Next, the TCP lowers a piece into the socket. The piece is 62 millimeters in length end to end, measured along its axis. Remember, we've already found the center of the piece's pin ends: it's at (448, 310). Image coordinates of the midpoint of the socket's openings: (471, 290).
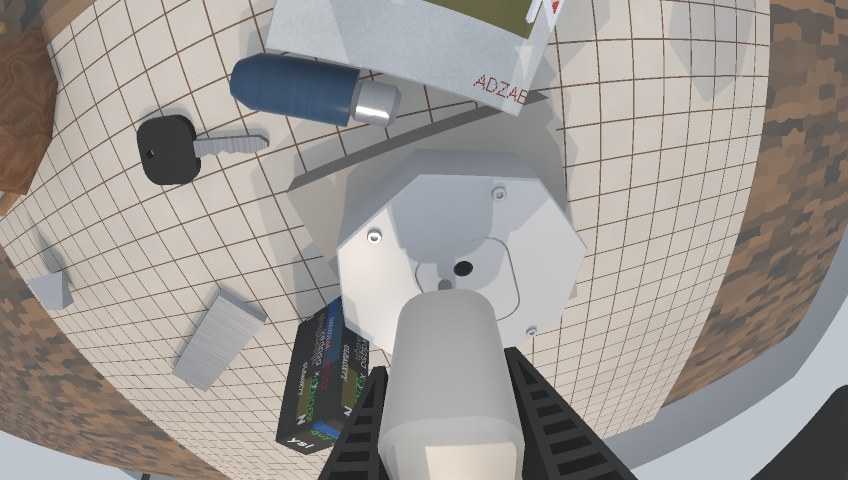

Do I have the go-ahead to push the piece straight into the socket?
Not yet. Tilt the piece's tail end 4° to the right and 13° away from the viewer, pivoting on its leading end. Roll it 12° anticlockwise, as seen from its tail end. Move the piece 9 mm to the right and 3 mm toward the viewer. Then guide it straight in.

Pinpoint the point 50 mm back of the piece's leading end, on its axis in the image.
(453, 435)

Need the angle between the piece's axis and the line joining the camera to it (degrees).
33°

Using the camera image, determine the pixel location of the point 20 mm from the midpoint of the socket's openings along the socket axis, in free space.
(483, 336)

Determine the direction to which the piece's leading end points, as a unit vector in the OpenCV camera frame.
[0.03, -0.37, 0.93]

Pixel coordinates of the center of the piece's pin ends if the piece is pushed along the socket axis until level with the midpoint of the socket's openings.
(446, 302)

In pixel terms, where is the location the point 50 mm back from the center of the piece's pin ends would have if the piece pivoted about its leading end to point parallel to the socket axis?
(474, 456)
